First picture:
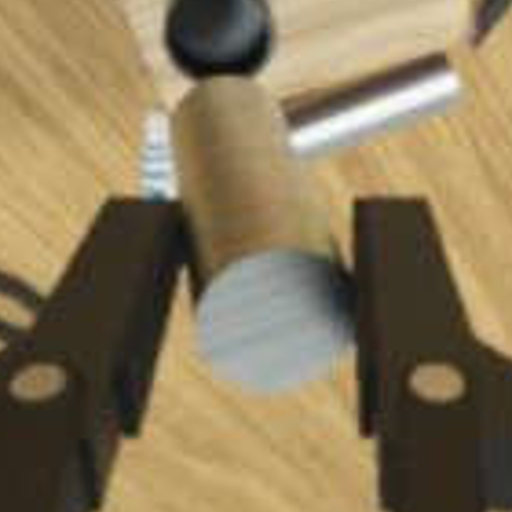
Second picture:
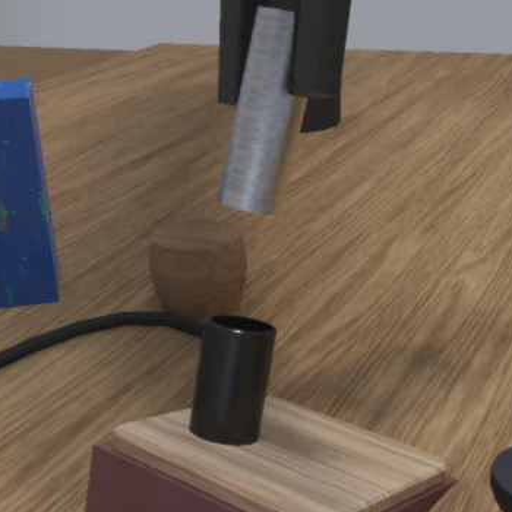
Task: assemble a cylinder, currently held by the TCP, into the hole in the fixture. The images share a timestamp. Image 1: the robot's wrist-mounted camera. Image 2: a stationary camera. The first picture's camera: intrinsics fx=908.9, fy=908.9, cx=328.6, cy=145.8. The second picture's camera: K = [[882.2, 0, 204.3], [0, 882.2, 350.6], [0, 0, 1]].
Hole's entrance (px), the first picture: [220, 37]
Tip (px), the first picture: [226, 130]
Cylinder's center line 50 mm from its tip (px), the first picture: [276, 311]
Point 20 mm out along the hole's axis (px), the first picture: [222, 75]
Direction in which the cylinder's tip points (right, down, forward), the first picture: [-0.21, -0.41, 0.89]
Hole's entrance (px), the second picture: [241, 323]
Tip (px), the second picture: [249, 206]
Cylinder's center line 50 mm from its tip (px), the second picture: [289, 22]
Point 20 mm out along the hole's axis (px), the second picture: [251, 256]
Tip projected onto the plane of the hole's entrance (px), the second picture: [230, 323]
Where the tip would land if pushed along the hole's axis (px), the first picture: [221, 56]

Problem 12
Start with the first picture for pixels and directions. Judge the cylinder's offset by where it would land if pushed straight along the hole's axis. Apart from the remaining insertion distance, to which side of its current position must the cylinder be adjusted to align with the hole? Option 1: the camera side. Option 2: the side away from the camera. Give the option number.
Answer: 1

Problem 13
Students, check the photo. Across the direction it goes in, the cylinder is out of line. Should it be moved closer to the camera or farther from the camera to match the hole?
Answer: Closer

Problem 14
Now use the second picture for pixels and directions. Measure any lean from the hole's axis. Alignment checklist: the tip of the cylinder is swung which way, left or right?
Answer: left

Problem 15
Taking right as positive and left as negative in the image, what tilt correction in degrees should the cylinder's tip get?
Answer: 3°
